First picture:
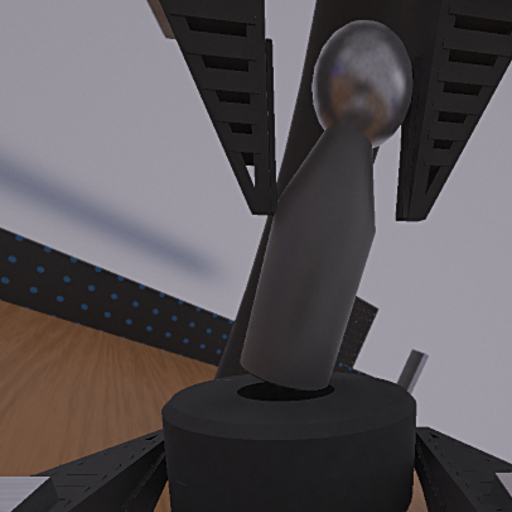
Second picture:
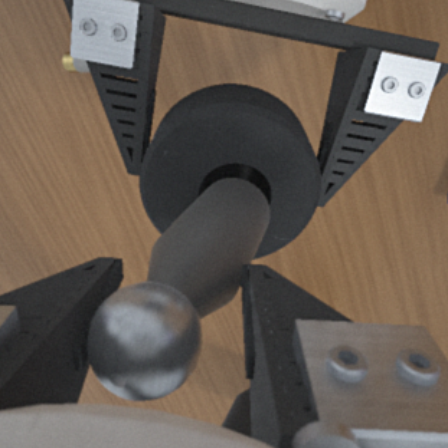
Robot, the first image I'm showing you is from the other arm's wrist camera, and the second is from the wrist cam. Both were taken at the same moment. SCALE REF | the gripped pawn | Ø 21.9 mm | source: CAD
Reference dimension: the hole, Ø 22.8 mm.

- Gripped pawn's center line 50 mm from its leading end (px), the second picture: [169, 305]
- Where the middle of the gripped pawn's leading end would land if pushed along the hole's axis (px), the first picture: [285, 386]
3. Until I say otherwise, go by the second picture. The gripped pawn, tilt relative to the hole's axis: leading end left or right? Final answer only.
Right
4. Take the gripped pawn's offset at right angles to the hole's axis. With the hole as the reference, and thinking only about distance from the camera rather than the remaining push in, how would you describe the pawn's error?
Further from the camera than the target
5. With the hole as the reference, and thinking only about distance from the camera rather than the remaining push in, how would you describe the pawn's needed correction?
Closer to the camera
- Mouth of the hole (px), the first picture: [286, 389]
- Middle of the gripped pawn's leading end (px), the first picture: [285, 373]
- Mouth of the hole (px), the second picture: [235, 196]
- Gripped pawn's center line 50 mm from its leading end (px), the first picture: [346, 147]
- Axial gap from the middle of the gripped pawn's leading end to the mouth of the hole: 3.4 mm
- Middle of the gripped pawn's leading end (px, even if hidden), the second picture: [235, 211]
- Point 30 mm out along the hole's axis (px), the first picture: [283, 256]
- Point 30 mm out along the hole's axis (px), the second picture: [235, 256]
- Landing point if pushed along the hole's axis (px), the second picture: [235, 205]
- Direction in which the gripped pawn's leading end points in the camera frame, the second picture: [0.30, -0.36, 0.89]
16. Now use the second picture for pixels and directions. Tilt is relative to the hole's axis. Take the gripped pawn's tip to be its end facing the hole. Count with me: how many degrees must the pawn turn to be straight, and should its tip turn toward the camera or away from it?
10 degrees, toward the camera.
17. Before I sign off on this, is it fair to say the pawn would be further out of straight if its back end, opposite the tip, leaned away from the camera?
No
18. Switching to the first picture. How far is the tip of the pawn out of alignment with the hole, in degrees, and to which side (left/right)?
16 degrees, left
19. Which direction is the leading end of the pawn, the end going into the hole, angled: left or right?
left
